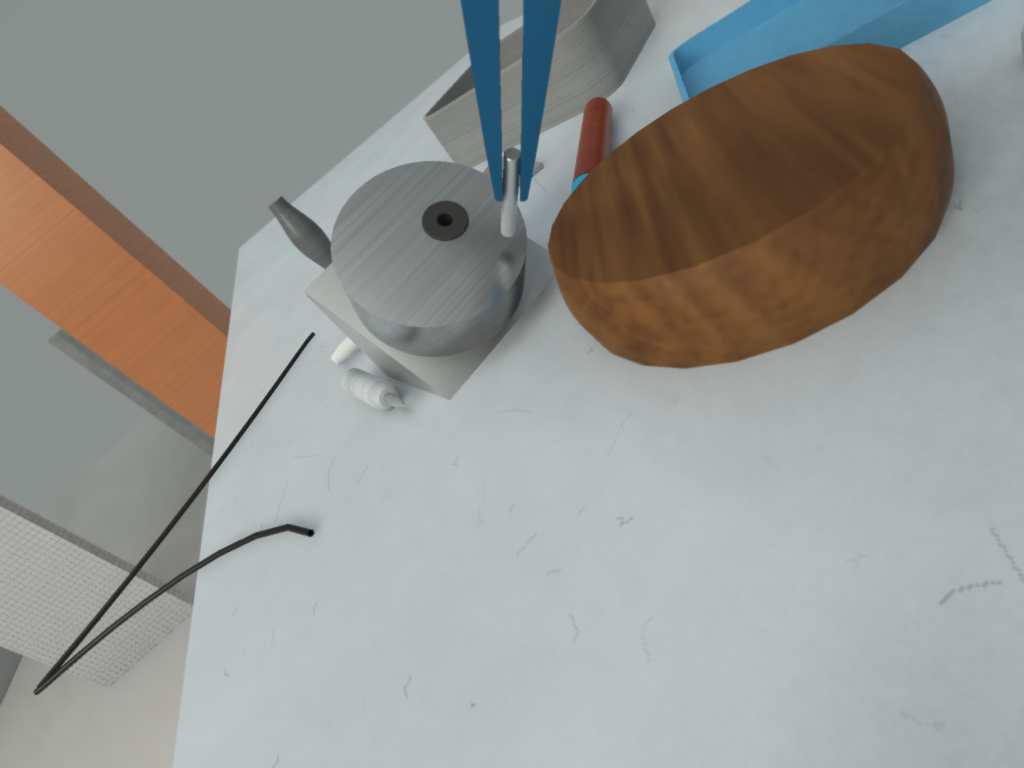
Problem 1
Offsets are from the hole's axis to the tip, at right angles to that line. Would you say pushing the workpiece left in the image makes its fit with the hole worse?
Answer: No
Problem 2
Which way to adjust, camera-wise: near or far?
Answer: Far.
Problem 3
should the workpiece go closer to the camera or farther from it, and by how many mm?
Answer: farther from the camera, 11.3 mm
